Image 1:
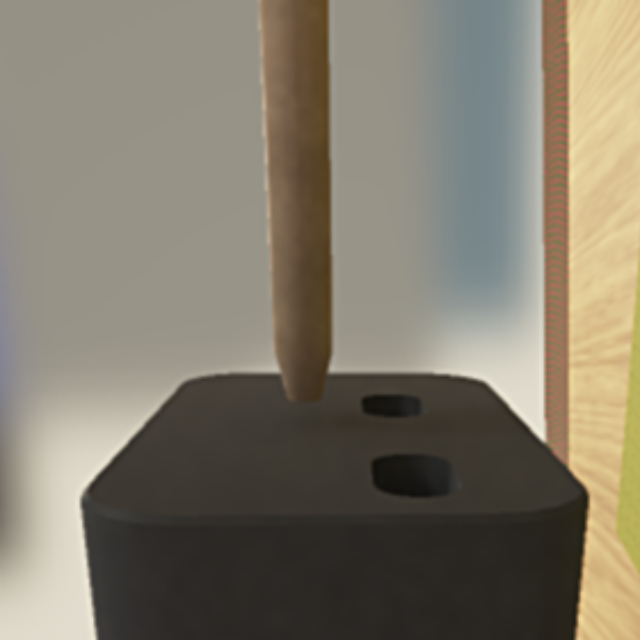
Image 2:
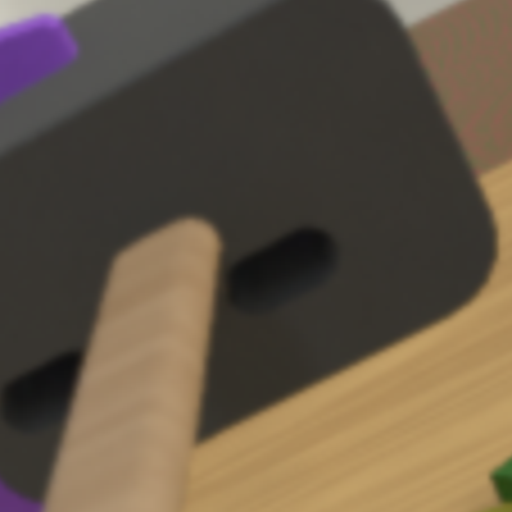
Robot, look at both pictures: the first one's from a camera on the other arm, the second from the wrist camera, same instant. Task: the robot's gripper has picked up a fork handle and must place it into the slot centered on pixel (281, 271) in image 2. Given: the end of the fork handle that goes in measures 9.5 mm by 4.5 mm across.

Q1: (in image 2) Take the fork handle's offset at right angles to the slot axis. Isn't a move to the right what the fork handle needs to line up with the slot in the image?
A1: Yes
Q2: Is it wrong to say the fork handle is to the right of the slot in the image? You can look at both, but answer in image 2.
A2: Yes
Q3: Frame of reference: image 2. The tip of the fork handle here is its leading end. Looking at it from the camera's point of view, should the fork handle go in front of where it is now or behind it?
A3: behind
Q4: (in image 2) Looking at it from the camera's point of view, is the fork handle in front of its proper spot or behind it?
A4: front
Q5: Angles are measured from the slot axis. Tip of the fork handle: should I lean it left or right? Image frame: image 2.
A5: Left.
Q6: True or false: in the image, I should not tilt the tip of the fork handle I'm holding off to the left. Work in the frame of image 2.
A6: False
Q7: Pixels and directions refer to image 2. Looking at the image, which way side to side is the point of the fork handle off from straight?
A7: Right
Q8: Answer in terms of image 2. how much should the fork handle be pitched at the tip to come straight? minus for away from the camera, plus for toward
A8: -2°
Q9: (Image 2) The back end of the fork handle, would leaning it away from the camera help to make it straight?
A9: No
